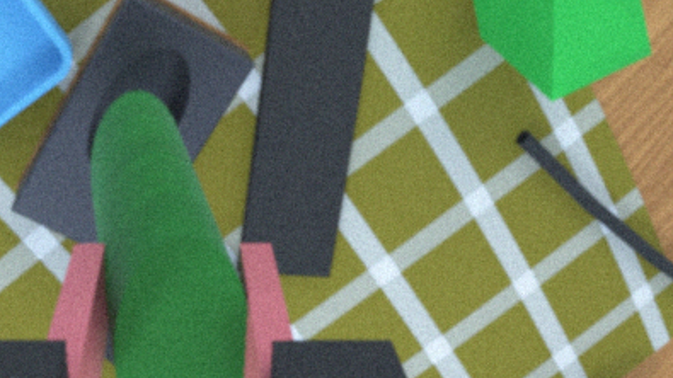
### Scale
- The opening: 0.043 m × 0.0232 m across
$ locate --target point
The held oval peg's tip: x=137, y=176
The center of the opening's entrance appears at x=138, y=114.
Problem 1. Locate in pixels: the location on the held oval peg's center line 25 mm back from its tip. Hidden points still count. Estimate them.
x=150, y=224

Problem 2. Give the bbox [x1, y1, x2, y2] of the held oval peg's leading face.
[90, 91, 184, 253]

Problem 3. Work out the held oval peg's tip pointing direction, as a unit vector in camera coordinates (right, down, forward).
[-0.15, -0.52, 0.84]

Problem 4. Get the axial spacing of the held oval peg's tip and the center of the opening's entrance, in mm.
45.4

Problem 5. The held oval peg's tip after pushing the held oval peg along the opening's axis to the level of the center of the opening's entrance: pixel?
x=135, y=119

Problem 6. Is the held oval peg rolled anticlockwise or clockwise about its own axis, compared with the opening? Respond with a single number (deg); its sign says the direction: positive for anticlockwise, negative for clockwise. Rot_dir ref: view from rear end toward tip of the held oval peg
30

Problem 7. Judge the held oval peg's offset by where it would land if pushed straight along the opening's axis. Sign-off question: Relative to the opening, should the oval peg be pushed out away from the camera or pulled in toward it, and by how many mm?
In toward the camera, 1.4 mm

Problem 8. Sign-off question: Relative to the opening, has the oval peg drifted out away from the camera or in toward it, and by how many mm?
Out away from the camera, 1.4 mm

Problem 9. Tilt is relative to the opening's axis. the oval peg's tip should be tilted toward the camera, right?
no

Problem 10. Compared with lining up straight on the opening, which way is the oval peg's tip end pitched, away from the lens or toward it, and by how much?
Toward the lens, 3°

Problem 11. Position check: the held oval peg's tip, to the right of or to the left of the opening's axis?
Left

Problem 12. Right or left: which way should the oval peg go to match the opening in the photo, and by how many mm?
Right, 1.0 mm

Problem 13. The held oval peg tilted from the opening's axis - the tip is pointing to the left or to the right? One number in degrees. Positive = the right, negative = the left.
-5

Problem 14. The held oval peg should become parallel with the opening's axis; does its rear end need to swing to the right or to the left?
Left
